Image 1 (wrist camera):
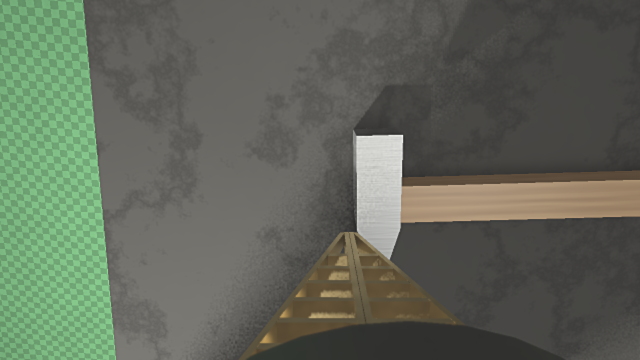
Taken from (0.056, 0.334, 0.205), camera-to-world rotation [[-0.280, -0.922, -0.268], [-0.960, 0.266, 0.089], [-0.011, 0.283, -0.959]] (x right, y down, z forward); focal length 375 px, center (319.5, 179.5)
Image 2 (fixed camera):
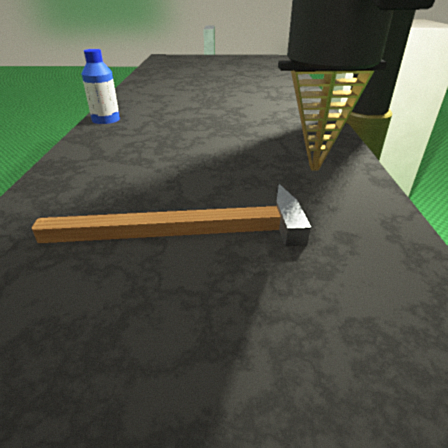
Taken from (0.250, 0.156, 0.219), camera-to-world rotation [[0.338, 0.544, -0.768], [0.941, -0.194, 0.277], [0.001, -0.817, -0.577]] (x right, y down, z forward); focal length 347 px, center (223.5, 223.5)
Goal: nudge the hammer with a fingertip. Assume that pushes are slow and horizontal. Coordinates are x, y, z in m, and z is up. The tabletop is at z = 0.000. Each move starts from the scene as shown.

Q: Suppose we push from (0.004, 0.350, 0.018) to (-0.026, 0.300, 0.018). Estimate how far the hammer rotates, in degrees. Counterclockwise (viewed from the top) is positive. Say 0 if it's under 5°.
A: 0

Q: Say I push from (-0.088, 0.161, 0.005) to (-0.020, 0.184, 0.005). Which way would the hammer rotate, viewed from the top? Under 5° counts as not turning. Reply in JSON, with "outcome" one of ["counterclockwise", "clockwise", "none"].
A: {"outcome": "counterclockwise"}

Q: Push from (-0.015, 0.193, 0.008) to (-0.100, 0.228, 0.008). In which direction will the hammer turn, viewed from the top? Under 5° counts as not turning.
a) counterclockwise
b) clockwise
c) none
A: b

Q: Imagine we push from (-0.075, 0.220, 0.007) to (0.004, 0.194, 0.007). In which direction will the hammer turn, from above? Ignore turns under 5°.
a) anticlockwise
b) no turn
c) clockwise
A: a

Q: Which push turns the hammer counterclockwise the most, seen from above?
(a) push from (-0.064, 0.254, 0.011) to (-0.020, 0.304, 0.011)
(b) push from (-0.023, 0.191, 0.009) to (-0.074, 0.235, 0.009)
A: (a)

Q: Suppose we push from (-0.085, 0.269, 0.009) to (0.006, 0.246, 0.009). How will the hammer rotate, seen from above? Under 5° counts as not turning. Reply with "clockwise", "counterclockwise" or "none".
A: counterclockwise
